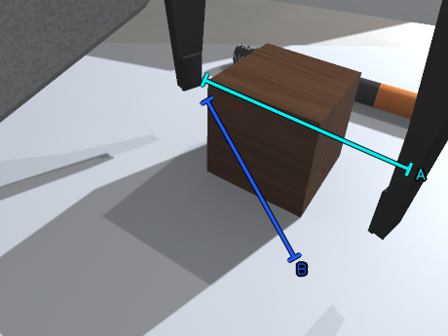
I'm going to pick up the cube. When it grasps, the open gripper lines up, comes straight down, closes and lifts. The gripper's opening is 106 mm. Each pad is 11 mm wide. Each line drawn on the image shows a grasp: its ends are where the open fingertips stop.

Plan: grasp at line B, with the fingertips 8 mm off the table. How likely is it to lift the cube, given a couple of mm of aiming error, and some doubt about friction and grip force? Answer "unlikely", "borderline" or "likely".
unlikely
